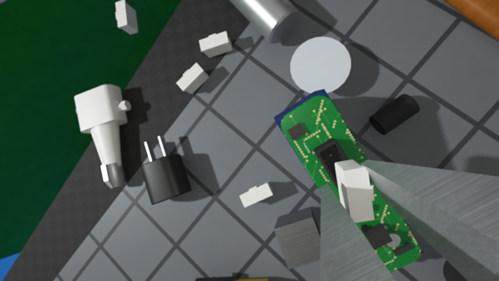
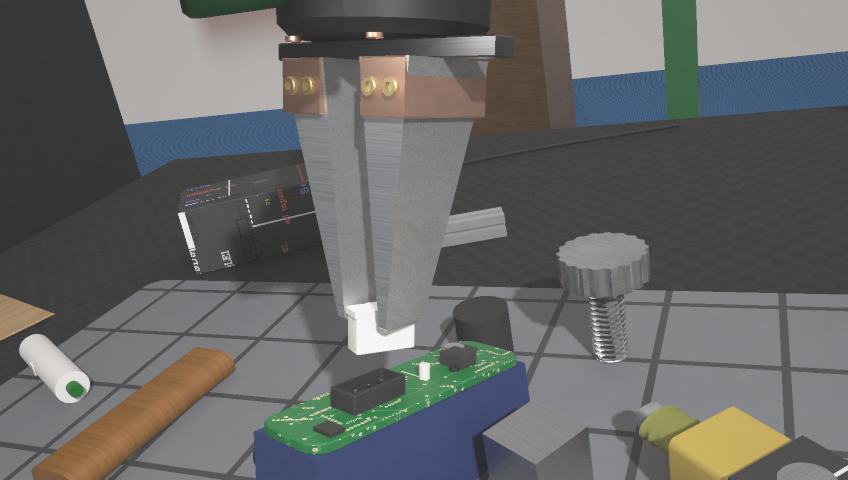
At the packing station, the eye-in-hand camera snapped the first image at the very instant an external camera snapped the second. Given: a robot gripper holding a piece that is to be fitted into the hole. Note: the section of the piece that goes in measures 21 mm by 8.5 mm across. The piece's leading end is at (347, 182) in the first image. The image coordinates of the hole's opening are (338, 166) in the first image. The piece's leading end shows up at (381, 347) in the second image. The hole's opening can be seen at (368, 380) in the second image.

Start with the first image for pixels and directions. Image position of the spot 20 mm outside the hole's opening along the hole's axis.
(352, 179)

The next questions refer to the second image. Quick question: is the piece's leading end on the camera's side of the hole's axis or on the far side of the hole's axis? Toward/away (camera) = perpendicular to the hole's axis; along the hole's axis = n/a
Far side

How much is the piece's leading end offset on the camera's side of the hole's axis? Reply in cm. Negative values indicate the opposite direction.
-0.2

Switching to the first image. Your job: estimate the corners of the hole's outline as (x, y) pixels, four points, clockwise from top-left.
(318, 153), (335, 143), (357, 179), (341, 188)

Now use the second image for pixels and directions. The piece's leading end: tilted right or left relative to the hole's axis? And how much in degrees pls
Left, 1°

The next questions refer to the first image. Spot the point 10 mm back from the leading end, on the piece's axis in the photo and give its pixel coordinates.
(355, 191)

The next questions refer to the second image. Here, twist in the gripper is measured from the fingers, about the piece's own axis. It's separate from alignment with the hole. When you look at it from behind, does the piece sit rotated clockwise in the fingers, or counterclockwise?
clockwise

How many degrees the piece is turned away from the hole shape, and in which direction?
21° clockwise

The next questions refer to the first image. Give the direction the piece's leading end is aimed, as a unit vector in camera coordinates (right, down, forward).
[0.07, -0.18, 0.98]

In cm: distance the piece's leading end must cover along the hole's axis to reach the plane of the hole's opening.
1.1 cm

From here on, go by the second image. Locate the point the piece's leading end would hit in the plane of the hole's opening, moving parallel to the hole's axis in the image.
(381, 377)

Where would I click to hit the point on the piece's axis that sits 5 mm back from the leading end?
(381, 333)

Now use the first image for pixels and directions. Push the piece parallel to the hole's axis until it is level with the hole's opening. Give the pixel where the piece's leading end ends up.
(340, 175)

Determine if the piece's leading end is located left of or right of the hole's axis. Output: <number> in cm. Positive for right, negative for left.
0.1
